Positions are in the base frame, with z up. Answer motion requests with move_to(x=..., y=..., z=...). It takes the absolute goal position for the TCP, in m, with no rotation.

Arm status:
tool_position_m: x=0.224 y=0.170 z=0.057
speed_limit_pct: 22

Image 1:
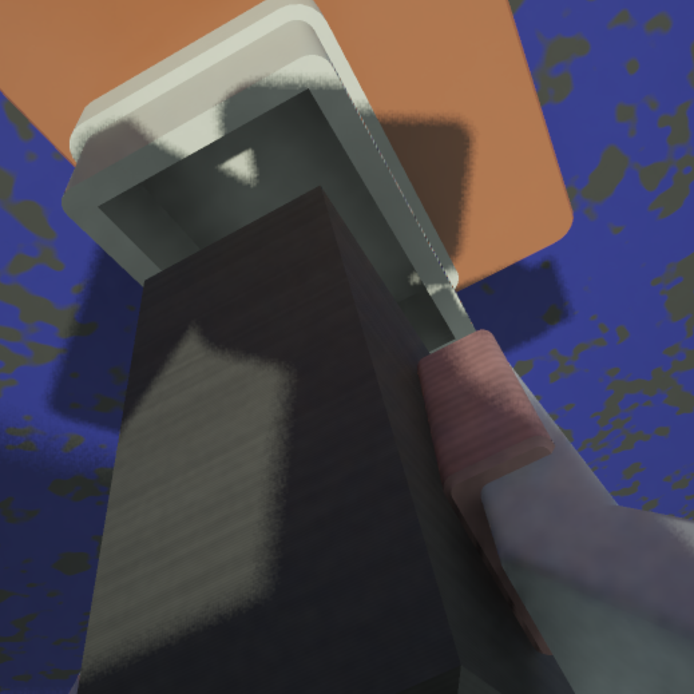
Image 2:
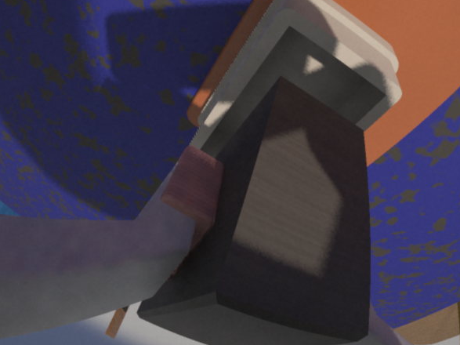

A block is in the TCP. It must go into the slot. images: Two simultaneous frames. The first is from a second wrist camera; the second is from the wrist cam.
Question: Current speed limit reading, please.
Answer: 22%

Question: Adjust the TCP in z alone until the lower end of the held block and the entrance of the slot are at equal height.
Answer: move_to(x=0.224, y=0.170, z=0.048)
